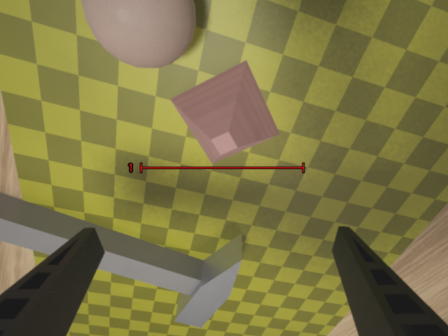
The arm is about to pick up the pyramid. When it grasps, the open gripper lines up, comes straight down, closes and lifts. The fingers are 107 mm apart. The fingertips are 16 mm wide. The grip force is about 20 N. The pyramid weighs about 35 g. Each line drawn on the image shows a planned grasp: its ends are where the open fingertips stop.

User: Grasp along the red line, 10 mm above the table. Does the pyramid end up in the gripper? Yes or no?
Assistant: No
